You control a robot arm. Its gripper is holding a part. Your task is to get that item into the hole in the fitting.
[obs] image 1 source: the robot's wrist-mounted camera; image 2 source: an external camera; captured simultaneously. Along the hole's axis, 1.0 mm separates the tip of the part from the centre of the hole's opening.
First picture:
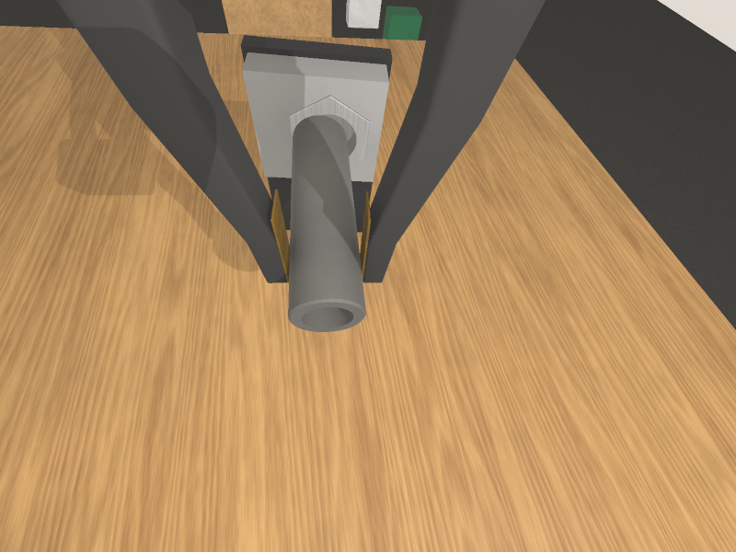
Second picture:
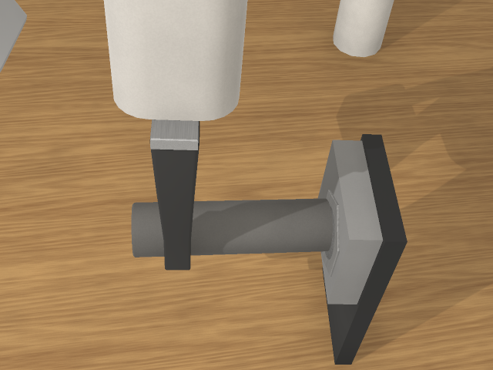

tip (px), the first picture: (320, 140)
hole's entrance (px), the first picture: (329, 140)
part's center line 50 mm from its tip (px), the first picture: (322, 203)
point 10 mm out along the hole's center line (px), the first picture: (329, 151)
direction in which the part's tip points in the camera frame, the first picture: [-0.10, -0.86, 0.51]
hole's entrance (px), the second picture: (328, 232)
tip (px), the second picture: (326, 224)
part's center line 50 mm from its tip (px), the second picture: (242, 227)
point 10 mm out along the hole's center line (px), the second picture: (312, 232)
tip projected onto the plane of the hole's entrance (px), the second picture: (327, 224)
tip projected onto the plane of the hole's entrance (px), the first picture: (320, 139)

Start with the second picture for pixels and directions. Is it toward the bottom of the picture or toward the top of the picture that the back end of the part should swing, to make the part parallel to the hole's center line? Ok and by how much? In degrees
up, 2.6 degrees

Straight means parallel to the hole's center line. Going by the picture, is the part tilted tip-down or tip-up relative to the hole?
tip-up

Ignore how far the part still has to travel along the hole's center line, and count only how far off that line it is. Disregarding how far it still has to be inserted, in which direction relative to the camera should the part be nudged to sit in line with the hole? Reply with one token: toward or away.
toward

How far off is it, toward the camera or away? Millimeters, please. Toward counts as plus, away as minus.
-3.5 mm

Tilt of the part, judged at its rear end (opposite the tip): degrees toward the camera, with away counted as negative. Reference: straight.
2.0°
